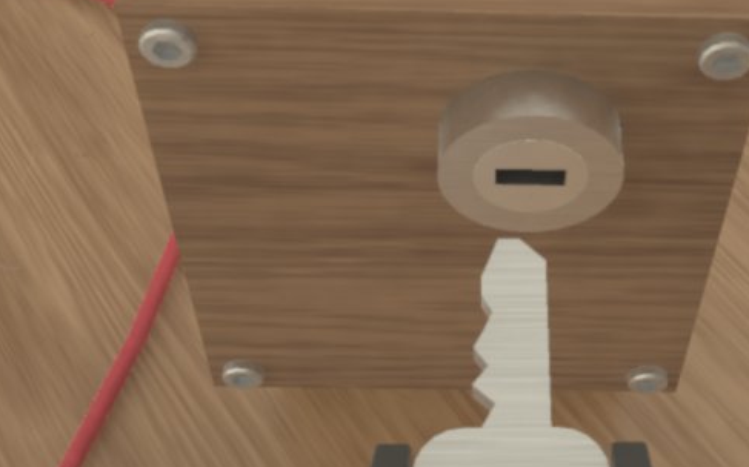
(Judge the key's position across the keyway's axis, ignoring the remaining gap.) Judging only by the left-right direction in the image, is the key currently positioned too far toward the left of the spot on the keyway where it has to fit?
Yes

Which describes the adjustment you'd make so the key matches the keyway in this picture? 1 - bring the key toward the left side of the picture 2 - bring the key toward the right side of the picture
2

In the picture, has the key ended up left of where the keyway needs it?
Yes

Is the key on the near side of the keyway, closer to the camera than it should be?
Yes
